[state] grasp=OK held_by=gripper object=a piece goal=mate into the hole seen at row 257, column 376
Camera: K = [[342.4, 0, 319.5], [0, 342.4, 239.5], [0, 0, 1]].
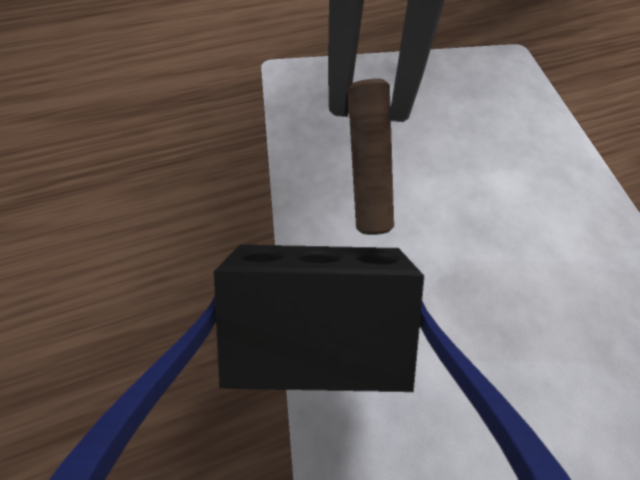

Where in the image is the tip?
(375, 231)
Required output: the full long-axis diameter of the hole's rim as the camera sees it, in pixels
41 px
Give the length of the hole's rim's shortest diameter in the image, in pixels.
11 px
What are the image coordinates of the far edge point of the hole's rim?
(376, 252)
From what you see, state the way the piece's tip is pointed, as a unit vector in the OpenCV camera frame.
[0.08, 0.97, 0.24]
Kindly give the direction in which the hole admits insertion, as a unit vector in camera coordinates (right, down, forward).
[-0.02, 0.98, 0.22]
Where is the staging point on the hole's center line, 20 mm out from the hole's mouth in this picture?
(378, 212)
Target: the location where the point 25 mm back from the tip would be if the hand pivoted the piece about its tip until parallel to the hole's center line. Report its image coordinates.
(378, 176)
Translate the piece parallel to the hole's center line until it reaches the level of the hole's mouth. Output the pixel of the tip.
(373, 251)
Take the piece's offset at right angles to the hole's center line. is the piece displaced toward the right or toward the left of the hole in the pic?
toward the left
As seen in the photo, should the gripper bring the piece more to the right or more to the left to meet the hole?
It should bring it more to the right.
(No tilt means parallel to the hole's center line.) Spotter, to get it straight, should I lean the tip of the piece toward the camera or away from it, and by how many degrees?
Toward the camera, 2°
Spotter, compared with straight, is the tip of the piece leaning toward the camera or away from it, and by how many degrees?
Away from the camera, 2°
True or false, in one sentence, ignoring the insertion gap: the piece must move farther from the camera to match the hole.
False, it must not move farther from the camera.
